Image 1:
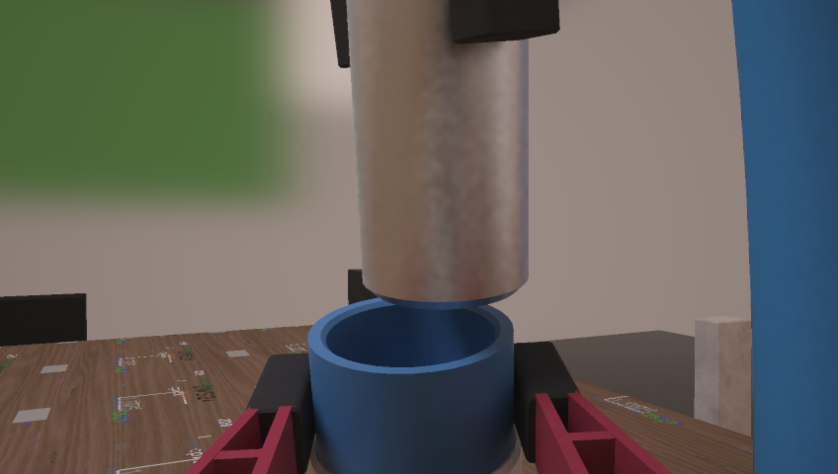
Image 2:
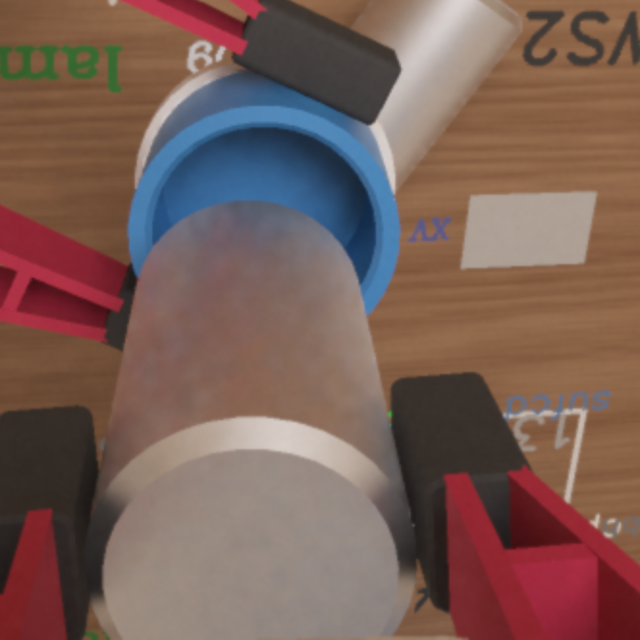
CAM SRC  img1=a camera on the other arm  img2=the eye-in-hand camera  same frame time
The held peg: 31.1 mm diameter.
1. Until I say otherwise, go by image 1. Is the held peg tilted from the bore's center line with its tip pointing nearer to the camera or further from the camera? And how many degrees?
2° nearer
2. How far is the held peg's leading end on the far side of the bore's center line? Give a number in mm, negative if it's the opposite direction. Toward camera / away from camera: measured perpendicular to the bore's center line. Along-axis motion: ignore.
1.1
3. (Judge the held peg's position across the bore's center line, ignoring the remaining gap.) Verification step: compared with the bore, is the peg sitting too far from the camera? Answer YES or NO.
YES
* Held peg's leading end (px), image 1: (445, 286)
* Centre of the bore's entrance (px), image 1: (410, 328)
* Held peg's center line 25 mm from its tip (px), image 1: (441, 153)
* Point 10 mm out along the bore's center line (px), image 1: (408, 278)
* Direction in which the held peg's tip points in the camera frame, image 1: [0.03, 0.98, 0.22]
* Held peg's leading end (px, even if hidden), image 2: (247, 301)
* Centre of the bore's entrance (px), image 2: (263, 237)
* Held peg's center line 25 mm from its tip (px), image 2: (248, 384)
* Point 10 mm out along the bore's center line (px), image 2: (263, 262)
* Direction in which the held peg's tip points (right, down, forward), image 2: [-0.01, -0.31, 0.95]
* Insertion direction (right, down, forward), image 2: [0.01, -0.30, 0.95]
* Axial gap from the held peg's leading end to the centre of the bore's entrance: 7.8 mm
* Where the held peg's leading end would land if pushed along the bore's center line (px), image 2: (248, 279)
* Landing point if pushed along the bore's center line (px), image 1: (446, 324)
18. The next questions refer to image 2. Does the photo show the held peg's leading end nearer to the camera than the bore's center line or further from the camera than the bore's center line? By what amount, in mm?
6.7 mm further
